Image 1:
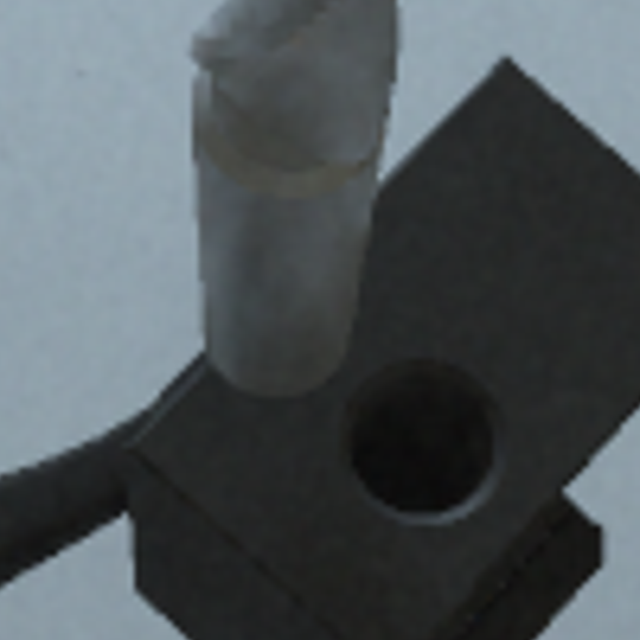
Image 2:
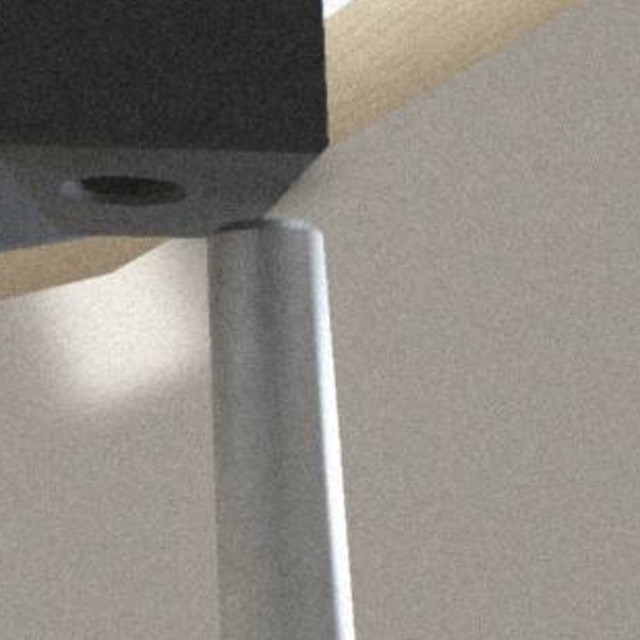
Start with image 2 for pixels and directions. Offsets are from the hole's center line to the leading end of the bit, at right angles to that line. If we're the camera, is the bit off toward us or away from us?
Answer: toward us
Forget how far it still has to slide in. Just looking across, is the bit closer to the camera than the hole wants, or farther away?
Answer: closer
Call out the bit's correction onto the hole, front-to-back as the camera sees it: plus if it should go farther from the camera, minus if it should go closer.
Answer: +1 mm
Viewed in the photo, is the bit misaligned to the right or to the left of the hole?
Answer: Right
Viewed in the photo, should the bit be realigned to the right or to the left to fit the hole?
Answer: Left
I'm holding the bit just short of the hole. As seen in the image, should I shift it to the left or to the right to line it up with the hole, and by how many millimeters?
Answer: To the left, 12 mm
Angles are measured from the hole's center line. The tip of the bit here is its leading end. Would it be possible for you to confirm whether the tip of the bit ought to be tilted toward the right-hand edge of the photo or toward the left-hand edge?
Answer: It ought to be tilted toward the right-hand edge.
